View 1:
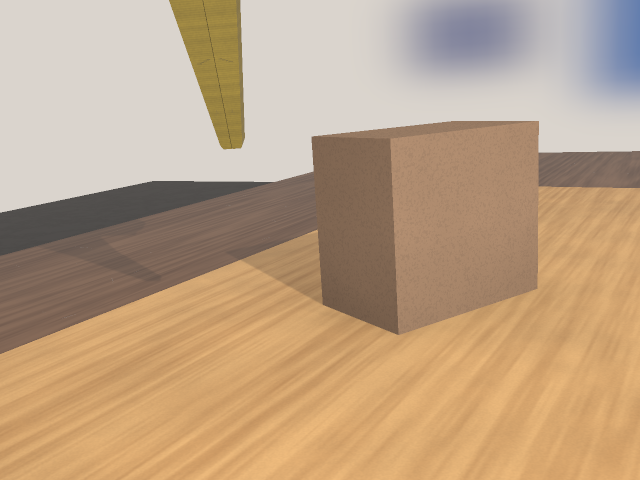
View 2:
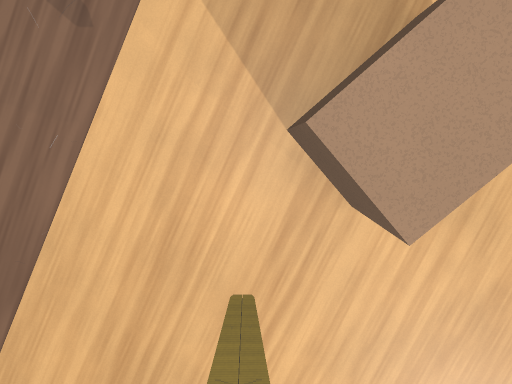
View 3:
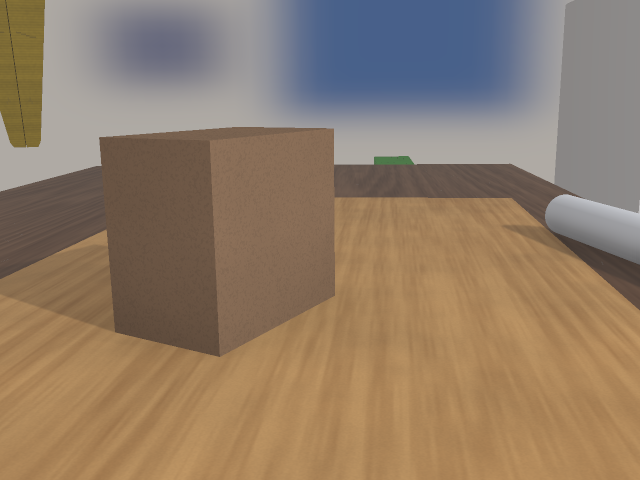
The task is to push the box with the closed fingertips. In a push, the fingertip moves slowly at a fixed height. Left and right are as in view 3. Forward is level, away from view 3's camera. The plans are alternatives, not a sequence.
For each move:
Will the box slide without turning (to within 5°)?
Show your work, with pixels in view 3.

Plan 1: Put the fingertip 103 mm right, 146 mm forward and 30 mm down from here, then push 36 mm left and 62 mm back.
Center of mass: [230, 225]
Path: [365, 181] to [287, 200]
Looking along the push, its line passes 19 mm left of the center of mass.
Pushing on the left turns it clockwise.
Answer: No.

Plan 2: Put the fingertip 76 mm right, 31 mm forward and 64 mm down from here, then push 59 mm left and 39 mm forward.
Center of mass: [230, 225]
Path: [307, 323] to [161, 292]
Looking along the push, its line passes 24 mm left of the center of mass.
Pushing on the left turns it clockwise.
Answer: No.

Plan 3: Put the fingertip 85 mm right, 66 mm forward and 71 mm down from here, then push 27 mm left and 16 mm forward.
Center of mass: [230, 225]
Path: [331, 309] to [265, 297]
Looking along the push, its line passes 7 mm right of the center of mass.
Pushing on the right turns it counterclockwise.
Answer: No.

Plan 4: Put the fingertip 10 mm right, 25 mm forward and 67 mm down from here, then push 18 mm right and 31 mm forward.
Center of mass: [230, 225]
Path: [109, 341] to [182, 311]
The line of the push goes through the center of mass.
That leaves almost no lever to turn it.
Answer: Yes.

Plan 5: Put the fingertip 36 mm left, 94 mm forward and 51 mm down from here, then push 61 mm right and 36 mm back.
Center of mass: [230, 225]
Path: [49, 248] to [172, 267]
Looking along the push, its line passes 30 mm right of the center of mass.
Pushing on the right turns it counterclockwise.
Answer: No.

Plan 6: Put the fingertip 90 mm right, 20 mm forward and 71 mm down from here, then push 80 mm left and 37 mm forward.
Center of mass: [230, 225]
Path: [350, 355] to [137, 321]
Looking along the push, its line passes 37 mm left of the center of mass.
Pushing on the left turns it clockwise.
Answer: No.
